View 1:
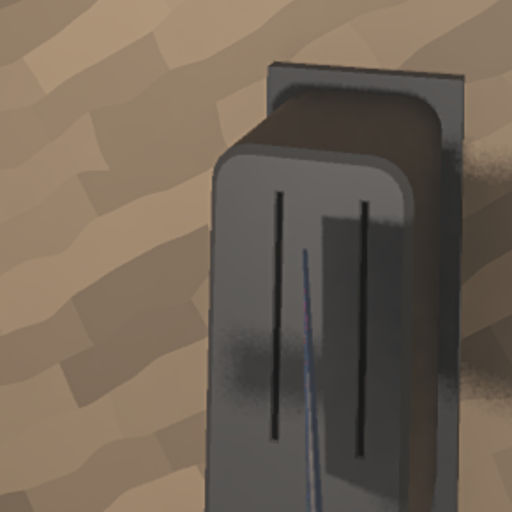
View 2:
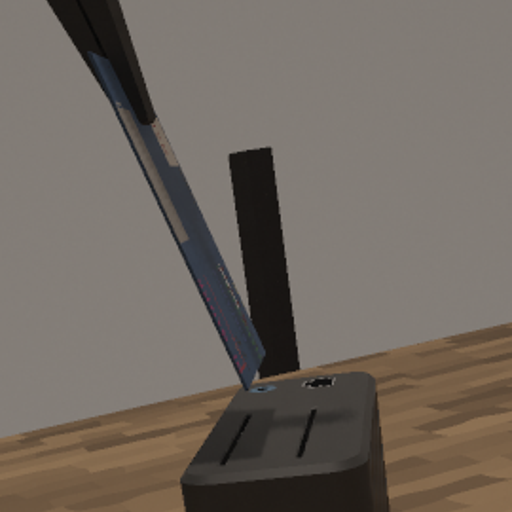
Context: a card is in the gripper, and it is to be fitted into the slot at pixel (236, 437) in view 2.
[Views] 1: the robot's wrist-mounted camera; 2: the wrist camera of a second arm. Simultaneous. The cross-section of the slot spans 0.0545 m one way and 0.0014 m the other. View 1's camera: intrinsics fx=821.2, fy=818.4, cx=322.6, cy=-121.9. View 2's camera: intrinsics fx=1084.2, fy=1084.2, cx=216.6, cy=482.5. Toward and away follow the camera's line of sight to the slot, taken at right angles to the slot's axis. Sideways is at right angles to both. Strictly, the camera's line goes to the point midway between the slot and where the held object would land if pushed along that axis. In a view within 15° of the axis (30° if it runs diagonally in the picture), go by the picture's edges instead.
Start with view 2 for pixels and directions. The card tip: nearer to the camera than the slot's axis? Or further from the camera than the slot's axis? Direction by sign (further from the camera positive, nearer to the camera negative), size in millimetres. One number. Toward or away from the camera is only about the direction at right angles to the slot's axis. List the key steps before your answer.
View 2: tip at (256, 370), slot at (236, 437)
View 1: tip at (307, 386), slot at (362, 329)
Let g be the gap along the axis, d the offset away from view 2's camera, and s the offset to the right in view 2
s ≈ 8.1 mm
In view 2 it looks 16.9 mm out along the axis: 0.97 g + 0.23 d = 16.9
In view 1 it looks 13.7 mm out along the axis: 0.49 g + 0.76 d + 0.43 s = 13.7
Solving: g = 16.8 mm, d = 2.6 mm
Final answer: 2.6
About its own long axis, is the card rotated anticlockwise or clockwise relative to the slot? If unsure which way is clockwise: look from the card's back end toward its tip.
anticlockwise
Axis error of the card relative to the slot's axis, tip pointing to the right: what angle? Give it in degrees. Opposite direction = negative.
17
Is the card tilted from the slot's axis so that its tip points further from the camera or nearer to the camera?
nearer
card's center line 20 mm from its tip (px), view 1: (309, 454)
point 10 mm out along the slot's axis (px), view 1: (352, 354)
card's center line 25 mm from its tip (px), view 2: (217, 285)
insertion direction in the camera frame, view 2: [0.15, 0.95, 0.27]
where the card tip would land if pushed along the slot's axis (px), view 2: (265, 431)
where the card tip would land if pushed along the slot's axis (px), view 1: (327, 341)
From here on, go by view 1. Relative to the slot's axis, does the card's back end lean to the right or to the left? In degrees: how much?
right, 16°
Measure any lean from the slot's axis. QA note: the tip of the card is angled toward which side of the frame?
Left
